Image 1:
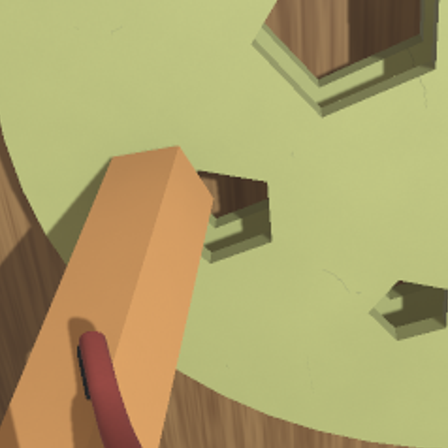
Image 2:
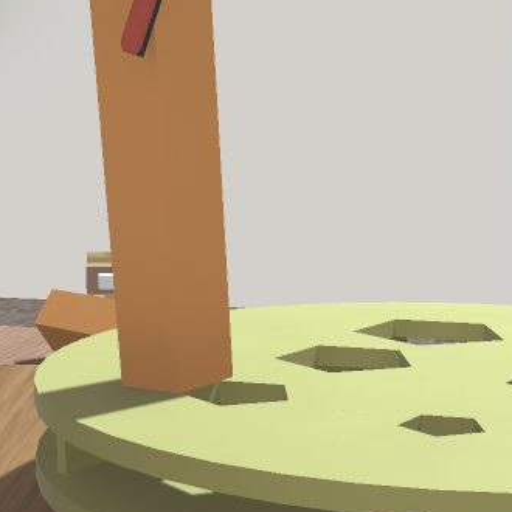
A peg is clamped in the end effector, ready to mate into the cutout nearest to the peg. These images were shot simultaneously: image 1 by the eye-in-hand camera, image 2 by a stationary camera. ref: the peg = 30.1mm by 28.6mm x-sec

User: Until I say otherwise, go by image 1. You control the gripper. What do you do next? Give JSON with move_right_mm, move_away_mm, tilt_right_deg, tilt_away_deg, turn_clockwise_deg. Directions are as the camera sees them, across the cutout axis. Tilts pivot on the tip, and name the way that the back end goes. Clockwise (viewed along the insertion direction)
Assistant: {"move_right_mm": 19.2, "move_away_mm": 5.8, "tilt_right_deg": 2, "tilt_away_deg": -6, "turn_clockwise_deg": 22}
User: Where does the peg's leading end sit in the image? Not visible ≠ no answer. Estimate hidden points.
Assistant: (156, 191)
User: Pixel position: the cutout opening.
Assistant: (221, 217)
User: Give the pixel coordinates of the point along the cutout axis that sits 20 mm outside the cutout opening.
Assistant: (216, 253)
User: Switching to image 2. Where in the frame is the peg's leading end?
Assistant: (177, 376)
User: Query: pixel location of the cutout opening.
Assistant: (238, 392)
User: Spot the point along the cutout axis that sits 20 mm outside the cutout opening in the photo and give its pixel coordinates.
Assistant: (238, 318)
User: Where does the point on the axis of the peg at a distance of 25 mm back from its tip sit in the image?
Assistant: (170, 287)
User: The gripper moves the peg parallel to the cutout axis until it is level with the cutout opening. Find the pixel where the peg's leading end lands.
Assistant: (177, 383)
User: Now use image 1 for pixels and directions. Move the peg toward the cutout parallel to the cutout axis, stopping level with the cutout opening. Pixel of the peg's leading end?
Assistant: (157, 187)
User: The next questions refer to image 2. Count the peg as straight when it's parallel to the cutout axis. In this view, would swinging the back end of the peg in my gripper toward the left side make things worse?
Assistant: Yes
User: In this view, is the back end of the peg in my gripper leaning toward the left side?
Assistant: Yes
